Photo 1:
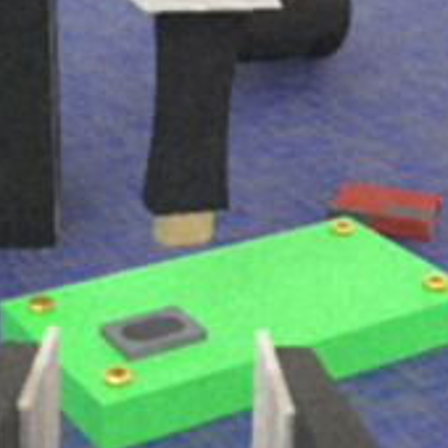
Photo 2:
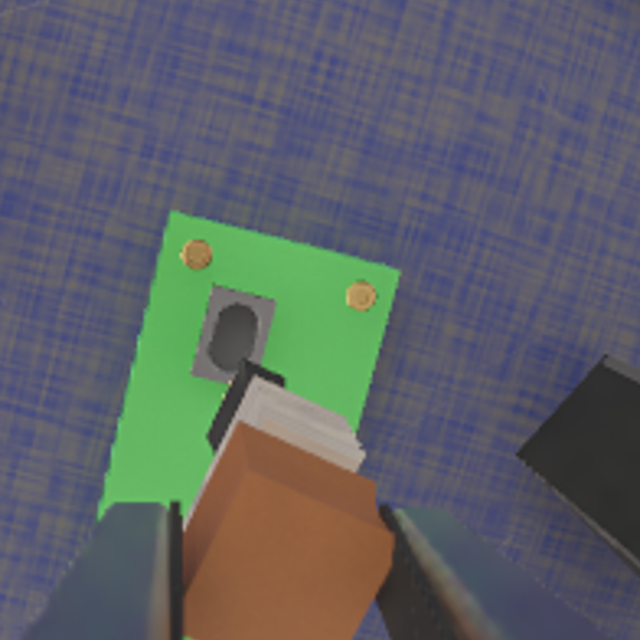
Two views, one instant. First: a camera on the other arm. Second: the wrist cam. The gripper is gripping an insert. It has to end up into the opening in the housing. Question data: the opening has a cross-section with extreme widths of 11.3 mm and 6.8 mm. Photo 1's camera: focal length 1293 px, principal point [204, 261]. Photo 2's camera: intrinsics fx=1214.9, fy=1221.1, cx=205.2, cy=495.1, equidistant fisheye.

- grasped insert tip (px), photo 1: [182, 238]
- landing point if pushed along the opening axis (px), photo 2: [234, 379]
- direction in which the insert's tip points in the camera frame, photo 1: [-0.07, 0.90, 0.44]

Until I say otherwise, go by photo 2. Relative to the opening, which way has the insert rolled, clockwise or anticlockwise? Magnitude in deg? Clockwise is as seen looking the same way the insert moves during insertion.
11.0° clockwise

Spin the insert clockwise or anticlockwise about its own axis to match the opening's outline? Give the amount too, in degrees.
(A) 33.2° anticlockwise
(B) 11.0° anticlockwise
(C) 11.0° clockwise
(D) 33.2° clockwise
B
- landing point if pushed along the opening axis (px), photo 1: [181, 313]

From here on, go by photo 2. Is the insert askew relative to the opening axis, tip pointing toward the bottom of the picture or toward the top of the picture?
up

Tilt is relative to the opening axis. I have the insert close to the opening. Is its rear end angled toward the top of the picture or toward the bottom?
Bottom
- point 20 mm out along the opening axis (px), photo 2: [245, 360]
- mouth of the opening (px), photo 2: [234, 338]

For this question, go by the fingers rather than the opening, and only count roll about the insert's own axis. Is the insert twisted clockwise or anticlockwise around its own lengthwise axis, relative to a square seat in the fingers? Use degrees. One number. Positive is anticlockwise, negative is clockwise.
-23.3
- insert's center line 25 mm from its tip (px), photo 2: [253, 442]
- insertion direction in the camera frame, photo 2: [-0.06, -0.28, 0.96]
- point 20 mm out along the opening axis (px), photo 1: [153, 217]

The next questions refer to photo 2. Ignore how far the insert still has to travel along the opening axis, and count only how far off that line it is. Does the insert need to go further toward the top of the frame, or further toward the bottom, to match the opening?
Further toward the top

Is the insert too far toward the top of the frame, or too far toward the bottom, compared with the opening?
Too far toward the bottom

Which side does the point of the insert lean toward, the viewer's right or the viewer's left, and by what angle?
The viewer's right, 2.2°

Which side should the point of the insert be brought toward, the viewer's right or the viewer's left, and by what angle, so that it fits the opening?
The viewer's left, 2.2°
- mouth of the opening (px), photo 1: [153, 326]
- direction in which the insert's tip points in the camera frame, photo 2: [-0.03, -0.31, 0.95]
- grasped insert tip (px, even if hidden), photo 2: [242, 397]

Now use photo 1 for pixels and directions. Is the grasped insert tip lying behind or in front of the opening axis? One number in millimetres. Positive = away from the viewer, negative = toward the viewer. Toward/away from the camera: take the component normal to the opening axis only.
4.9

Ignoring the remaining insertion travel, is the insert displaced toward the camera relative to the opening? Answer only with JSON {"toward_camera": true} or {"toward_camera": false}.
{"toward_camera": false}
